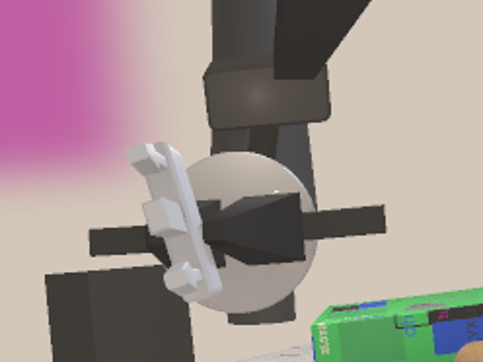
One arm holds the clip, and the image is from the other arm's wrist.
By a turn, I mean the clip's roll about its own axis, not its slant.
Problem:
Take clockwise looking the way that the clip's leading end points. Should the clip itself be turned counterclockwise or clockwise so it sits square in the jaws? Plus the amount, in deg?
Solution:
13° counterclockwise

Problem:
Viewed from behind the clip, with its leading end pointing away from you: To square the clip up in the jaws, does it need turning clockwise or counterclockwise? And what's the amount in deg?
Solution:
13° counterclockwise
